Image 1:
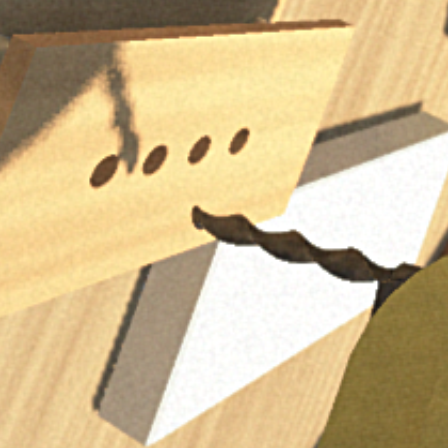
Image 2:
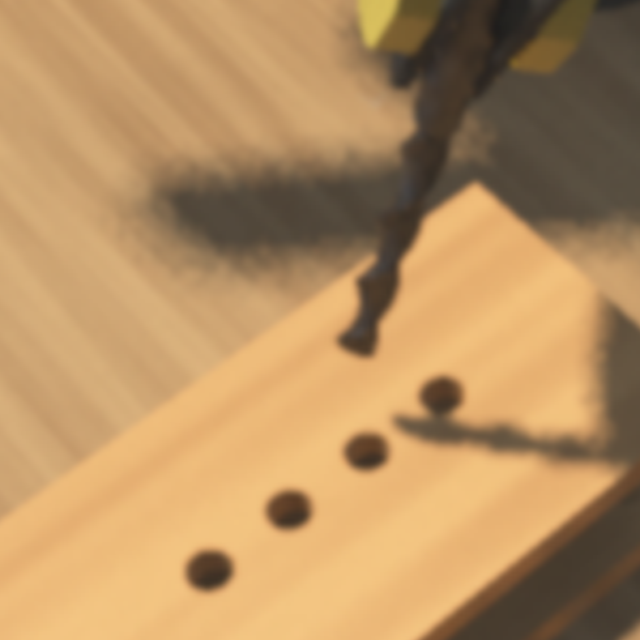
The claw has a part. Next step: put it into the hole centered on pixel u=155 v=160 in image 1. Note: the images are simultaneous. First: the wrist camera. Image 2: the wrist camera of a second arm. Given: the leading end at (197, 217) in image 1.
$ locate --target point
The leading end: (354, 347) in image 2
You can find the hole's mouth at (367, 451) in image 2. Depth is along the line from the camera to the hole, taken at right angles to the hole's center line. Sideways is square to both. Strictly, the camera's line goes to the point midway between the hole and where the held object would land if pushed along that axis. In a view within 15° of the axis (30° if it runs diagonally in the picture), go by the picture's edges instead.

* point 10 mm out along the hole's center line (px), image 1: (227, 198)
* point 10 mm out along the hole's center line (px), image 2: (349, 372)
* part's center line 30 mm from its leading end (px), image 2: (447, 84)
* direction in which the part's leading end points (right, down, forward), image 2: [-0.33, 0.43, 0.84]
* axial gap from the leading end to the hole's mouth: 8.8 mm
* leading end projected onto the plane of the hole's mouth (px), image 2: (369, 416)
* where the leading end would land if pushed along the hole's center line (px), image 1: (134, 182)

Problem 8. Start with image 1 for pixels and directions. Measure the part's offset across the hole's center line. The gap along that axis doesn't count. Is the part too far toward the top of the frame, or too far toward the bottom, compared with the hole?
Too far toward the bottom

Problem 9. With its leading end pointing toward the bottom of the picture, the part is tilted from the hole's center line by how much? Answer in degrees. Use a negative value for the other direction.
8

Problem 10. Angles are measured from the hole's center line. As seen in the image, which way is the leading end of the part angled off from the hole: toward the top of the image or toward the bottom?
bottom

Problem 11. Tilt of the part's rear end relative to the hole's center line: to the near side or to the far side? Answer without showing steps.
near side

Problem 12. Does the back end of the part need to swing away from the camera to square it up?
Yes

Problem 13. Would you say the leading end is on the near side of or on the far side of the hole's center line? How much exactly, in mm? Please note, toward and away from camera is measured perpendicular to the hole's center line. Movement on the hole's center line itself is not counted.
near side, 0.9 mm

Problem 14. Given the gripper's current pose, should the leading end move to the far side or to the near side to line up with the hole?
far side
